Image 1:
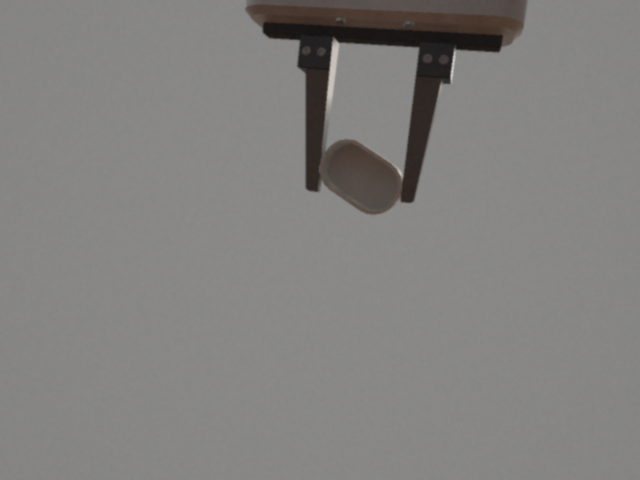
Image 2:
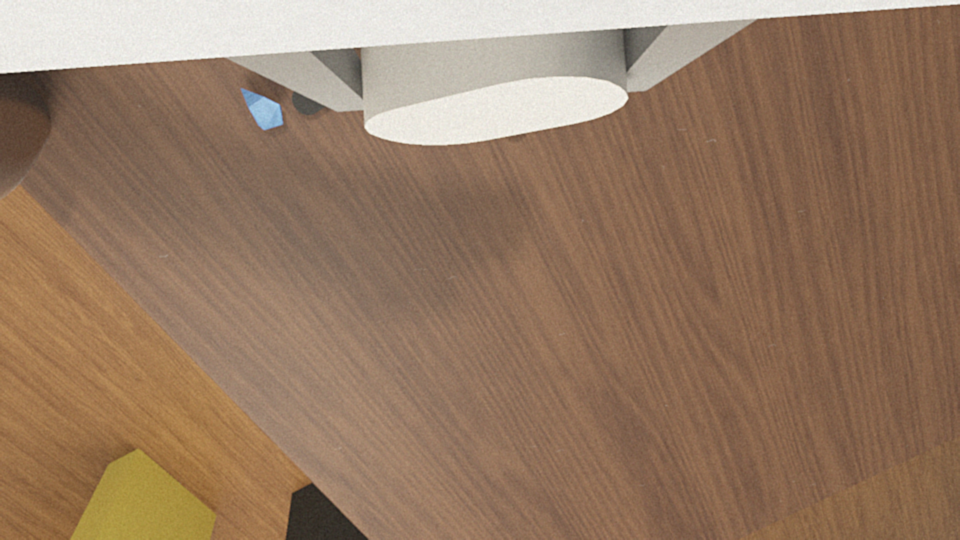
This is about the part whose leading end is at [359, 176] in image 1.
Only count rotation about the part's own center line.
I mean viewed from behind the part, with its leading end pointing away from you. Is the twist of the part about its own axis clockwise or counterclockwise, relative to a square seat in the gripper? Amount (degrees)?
counterclockwise, 27 deg
